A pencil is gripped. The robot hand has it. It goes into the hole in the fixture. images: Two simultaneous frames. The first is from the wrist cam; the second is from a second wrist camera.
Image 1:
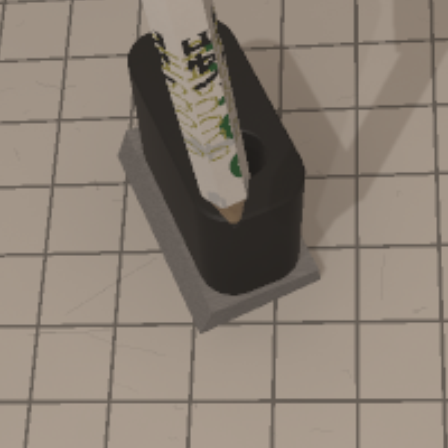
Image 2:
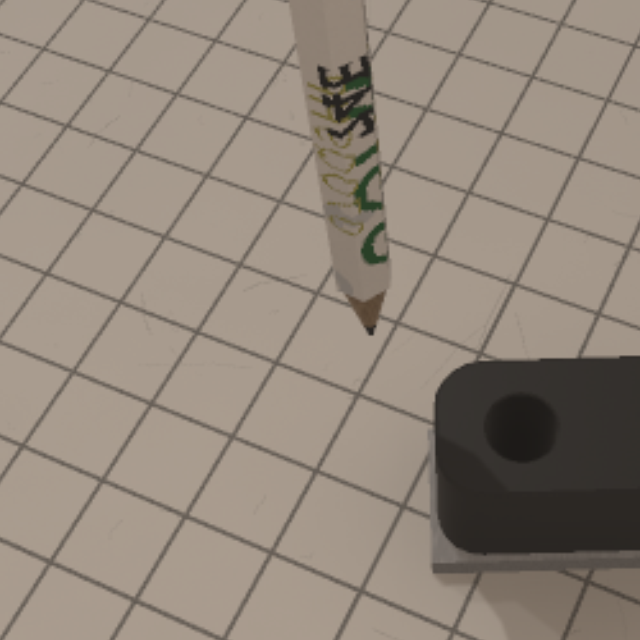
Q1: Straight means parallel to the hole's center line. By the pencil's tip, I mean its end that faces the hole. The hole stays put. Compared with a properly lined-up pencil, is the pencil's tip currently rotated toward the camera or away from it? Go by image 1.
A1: The tip is rotated 3° away from the camera.

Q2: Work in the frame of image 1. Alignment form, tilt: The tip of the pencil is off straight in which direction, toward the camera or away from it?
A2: The tip is off straight by 3° away from the camera.

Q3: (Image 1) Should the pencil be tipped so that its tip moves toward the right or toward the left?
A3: Its tip should move toward the left.

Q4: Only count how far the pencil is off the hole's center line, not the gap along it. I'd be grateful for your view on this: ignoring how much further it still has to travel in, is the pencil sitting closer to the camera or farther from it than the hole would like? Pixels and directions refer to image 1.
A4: closer

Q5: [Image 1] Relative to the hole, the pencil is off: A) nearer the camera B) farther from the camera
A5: A
